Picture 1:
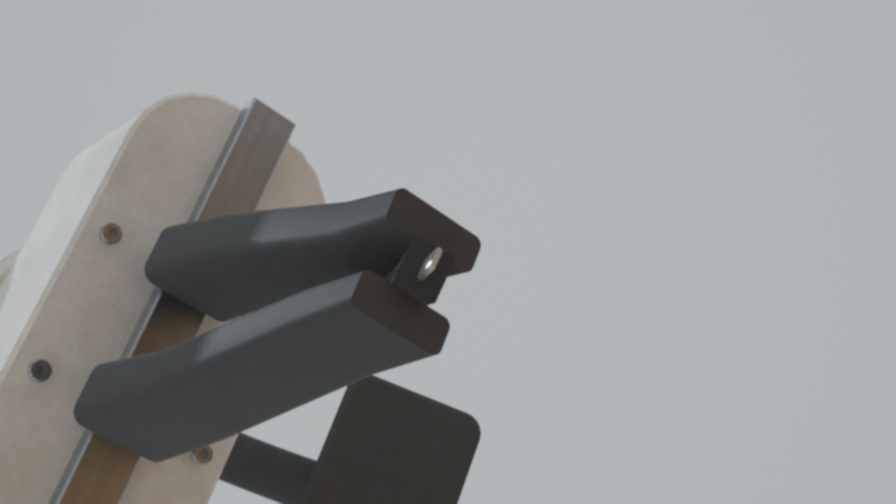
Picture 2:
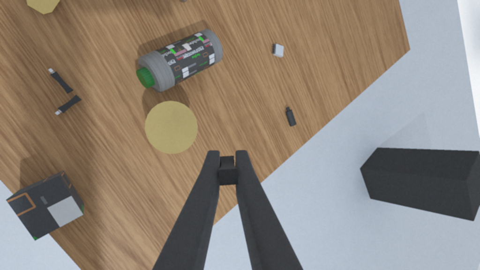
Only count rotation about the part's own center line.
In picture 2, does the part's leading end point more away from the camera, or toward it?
away
